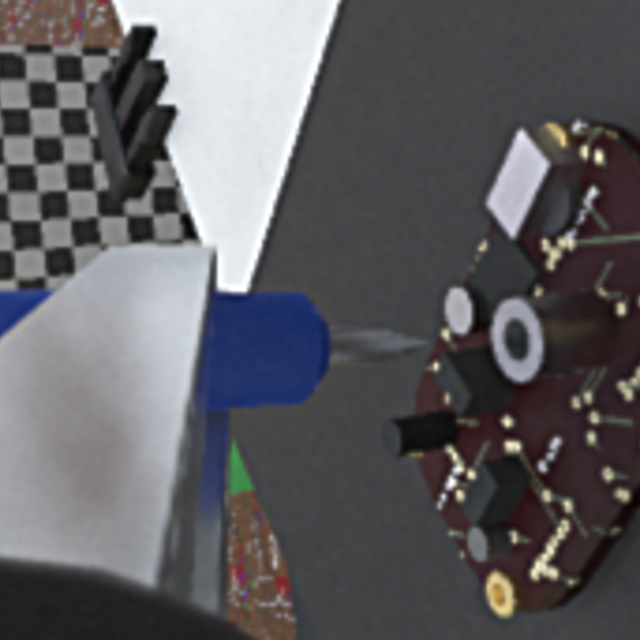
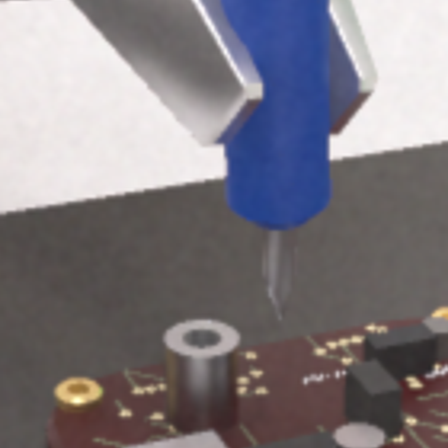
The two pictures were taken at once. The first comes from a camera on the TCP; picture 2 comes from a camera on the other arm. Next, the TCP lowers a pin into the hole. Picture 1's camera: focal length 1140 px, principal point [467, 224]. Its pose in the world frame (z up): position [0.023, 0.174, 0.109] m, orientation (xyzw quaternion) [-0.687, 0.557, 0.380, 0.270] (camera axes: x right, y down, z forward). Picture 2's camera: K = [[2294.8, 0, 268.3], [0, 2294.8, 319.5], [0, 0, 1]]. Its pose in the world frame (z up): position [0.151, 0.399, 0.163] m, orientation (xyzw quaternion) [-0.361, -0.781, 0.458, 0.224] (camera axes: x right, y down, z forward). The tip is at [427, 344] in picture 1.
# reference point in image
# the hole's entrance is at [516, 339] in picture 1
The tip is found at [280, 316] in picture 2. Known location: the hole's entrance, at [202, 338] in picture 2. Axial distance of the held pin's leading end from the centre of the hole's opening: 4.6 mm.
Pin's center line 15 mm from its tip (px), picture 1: [292, 347]
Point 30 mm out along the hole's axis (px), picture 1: [226, 379]
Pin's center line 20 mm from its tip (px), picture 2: [277, 150]
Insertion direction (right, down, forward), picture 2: [-0.02, 0.88, 0.48]
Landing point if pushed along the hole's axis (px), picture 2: [279, 355]
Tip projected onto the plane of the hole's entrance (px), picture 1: [464, 339]
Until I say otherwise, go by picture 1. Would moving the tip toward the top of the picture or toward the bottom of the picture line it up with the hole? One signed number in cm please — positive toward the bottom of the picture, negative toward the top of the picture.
+0.1
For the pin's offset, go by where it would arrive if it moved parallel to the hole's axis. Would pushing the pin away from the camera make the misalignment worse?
Yes
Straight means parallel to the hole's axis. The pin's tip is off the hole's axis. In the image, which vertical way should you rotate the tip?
Up
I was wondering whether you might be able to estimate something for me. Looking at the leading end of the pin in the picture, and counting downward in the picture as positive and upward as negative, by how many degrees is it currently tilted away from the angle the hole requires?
+5.0°
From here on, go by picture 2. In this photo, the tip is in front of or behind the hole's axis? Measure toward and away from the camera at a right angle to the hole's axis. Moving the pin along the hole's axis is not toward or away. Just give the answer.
In front
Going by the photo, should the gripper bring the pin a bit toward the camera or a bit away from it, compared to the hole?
A bit away from the camera, 3 mm.
